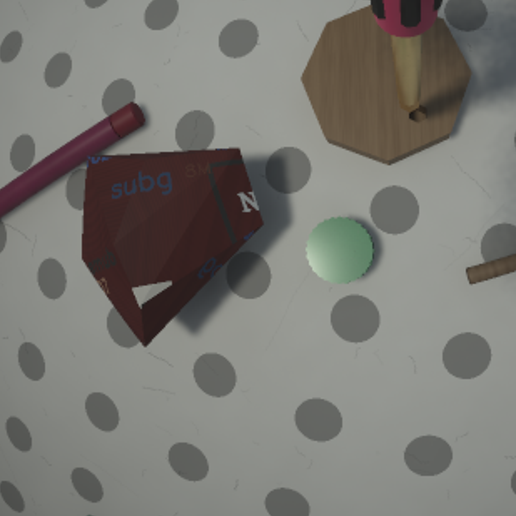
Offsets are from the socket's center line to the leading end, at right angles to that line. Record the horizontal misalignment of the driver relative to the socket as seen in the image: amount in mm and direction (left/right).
3.8 mm left
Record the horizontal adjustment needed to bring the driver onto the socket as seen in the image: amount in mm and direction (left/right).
3.8 mm right
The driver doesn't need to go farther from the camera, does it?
Yes, it does.
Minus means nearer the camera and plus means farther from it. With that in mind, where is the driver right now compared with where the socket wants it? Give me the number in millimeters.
-2.8 mm
